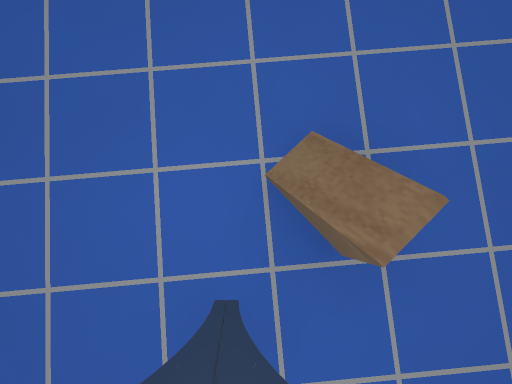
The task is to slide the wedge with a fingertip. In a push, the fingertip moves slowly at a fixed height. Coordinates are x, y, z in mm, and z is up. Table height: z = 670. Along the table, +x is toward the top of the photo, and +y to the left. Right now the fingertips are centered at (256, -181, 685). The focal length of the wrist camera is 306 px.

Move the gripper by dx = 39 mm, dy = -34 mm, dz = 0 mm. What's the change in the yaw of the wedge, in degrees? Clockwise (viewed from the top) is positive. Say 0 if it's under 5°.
13

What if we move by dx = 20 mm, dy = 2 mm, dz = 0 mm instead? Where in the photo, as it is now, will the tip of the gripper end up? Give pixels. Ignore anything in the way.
(223, 252)

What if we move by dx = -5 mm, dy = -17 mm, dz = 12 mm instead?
(275, 332)
